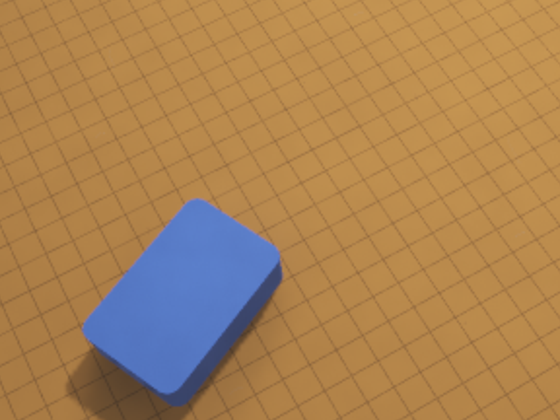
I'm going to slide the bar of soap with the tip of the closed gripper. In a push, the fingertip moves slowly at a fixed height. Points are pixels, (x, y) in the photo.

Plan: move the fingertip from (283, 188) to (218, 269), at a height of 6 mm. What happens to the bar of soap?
It slides along with almost no turn.
